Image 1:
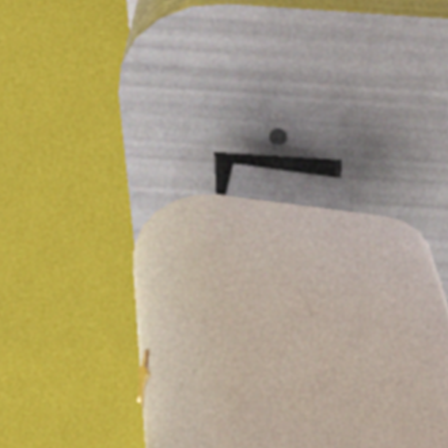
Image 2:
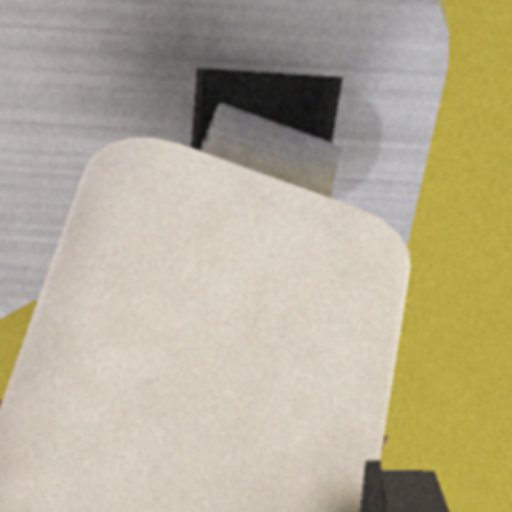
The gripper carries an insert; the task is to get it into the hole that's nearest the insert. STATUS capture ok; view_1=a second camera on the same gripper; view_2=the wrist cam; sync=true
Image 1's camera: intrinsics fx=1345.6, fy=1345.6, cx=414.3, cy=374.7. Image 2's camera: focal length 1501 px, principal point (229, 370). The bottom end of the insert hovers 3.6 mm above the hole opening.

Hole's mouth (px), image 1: (278, 203)
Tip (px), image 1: (276, 214)
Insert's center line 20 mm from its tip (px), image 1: (299, 331)
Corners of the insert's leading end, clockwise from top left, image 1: (235, 164), (340, 178), (314, 261), (214, 249)
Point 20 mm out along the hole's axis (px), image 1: (265, 328)
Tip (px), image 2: (261, 164)
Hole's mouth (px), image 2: (263, 129)
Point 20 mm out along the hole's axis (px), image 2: (266, 268)
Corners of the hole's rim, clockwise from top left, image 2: (202, 73), (335, 81), (319, 182), (194, 175)
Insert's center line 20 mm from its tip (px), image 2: (223, 315)
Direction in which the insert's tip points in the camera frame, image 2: [0.19, -0.78, 0.60]
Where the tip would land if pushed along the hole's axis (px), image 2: (261, 141)
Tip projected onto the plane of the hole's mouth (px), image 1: (278, 193)
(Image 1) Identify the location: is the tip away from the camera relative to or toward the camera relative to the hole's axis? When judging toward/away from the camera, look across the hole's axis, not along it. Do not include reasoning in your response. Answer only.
Toward
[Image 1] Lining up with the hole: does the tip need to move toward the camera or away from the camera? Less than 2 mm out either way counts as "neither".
neither
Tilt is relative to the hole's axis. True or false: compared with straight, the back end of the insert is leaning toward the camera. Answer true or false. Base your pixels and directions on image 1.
true
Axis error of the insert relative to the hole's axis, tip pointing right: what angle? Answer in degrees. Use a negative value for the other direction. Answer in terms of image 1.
-10
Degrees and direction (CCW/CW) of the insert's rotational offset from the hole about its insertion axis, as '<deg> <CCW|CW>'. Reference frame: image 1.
13 CW
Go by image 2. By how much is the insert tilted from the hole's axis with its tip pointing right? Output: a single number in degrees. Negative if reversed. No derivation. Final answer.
11
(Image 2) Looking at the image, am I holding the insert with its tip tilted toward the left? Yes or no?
No
